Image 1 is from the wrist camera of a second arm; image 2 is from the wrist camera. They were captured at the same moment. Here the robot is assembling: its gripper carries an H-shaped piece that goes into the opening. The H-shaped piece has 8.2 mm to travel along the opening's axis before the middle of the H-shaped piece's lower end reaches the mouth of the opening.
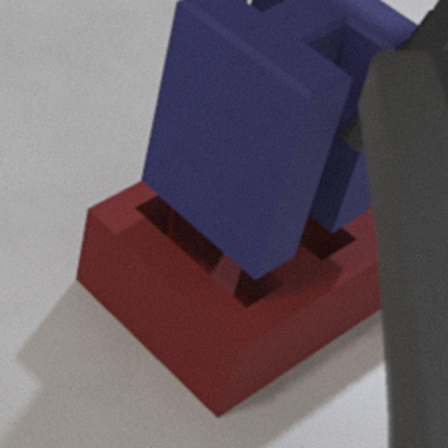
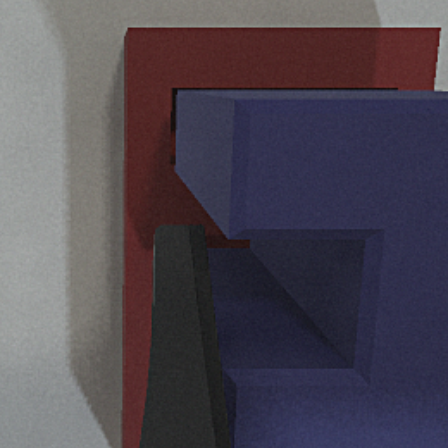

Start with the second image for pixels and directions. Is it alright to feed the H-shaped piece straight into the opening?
Yes. It's lined up and straight, so guide it straight in.
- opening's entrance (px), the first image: (245, 223)
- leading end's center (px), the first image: (252, 199)
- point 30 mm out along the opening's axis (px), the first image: (272, 129)
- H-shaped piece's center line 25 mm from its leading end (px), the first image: (275, 118)
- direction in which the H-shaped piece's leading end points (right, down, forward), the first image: [-0.07, 0.73, 0.68]
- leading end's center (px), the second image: (289, 209)
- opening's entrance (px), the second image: (278, 200)
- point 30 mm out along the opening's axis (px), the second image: (328, 236)
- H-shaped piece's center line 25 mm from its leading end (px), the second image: (336, 242)
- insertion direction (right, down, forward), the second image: [0.00, -0.26, 0.97]
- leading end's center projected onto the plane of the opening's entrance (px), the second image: (277, 200)
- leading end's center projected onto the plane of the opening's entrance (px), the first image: (245, 223)

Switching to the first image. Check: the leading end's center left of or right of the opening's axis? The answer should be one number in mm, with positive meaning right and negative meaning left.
+0.1
